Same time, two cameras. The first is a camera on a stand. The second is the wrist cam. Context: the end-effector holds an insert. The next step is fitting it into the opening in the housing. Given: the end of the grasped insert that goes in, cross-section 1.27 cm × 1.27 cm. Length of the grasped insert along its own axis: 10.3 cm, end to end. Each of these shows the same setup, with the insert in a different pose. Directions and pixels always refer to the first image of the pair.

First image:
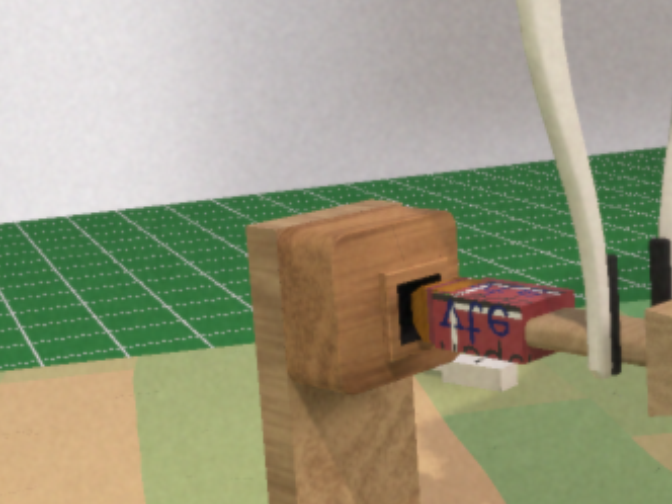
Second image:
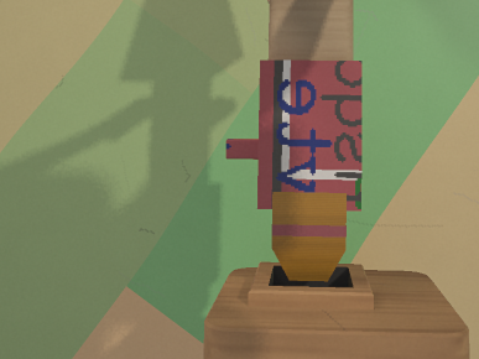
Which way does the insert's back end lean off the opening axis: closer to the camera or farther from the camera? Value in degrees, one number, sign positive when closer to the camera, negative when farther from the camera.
0

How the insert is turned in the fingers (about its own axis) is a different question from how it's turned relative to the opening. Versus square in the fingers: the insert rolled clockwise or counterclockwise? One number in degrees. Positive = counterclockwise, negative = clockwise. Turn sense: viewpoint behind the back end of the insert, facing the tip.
0

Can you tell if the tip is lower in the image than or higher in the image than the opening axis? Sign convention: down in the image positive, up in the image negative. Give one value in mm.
-0.8

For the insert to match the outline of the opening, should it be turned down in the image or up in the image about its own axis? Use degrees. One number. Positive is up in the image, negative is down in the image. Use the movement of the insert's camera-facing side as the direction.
0

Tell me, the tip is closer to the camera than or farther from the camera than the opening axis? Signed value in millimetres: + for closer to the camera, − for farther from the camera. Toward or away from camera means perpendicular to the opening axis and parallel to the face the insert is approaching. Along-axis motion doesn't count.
-0.2

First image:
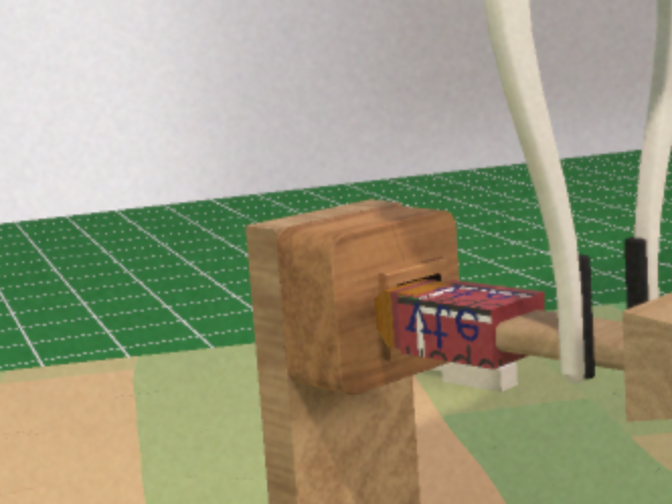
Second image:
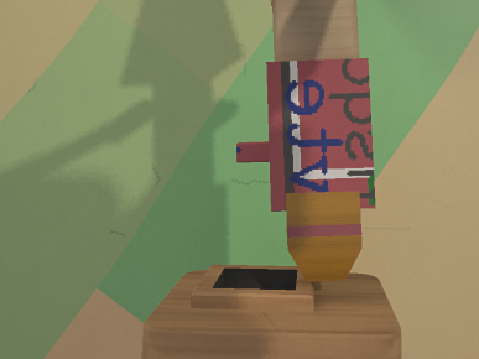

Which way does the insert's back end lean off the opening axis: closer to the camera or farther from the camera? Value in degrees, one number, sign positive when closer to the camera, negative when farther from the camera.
-3

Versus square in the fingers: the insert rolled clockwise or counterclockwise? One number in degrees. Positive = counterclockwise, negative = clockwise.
0

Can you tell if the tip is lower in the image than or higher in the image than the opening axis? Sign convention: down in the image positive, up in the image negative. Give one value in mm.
1.5

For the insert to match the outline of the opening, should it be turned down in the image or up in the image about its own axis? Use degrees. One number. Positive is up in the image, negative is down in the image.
0

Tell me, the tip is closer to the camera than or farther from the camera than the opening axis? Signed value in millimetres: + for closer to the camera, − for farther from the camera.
12.6

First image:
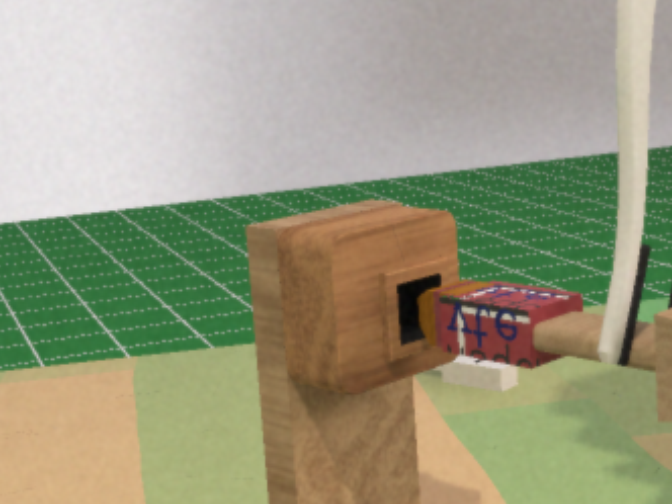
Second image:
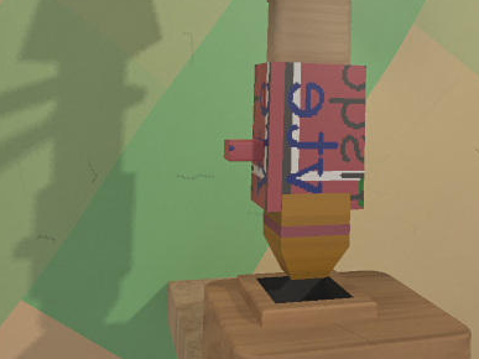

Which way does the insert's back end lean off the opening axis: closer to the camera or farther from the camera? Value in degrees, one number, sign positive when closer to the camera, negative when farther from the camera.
0

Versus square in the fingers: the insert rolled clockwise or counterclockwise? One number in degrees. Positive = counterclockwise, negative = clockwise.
19

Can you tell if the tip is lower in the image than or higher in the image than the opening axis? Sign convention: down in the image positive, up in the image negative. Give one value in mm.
-0.3

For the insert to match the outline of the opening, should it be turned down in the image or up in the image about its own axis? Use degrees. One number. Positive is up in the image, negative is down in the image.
0

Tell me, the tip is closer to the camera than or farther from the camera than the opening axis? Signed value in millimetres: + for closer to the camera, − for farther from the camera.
0.1

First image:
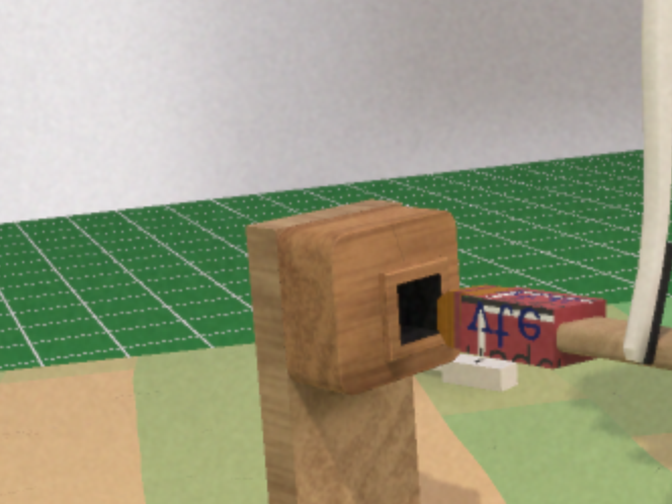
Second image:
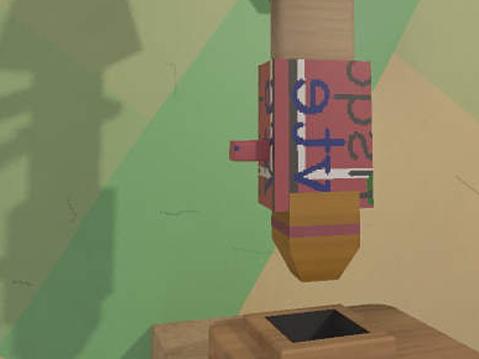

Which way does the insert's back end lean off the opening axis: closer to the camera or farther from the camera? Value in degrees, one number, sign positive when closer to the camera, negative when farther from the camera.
-1

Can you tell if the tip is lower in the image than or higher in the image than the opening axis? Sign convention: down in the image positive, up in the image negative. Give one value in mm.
-0.2

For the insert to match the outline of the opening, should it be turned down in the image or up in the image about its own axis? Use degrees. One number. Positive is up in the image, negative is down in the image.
-5

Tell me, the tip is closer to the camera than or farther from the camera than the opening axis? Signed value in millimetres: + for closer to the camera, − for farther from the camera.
-0.2

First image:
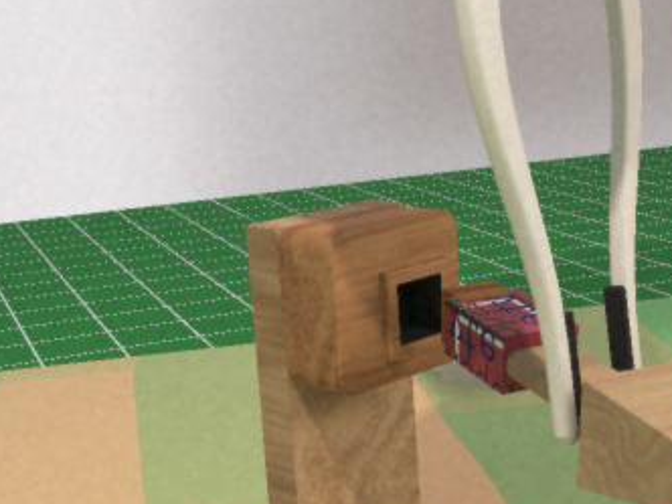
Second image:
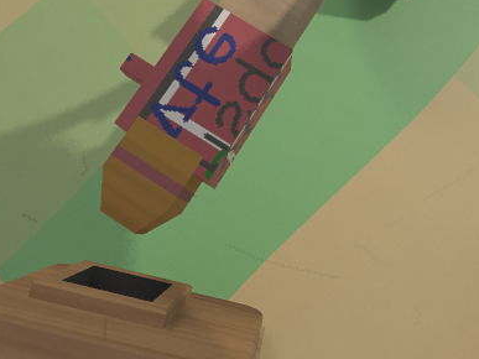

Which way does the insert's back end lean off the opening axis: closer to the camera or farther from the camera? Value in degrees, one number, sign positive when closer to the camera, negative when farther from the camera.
16

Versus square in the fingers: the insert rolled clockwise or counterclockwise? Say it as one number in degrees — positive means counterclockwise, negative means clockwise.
4

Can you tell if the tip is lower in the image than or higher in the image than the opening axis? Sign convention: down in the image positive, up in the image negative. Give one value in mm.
-2.6

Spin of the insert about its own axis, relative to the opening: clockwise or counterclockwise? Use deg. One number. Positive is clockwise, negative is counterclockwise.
0

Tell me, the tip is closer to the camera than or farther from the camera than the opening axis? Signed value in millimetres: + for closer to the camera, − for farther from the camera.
-0.8
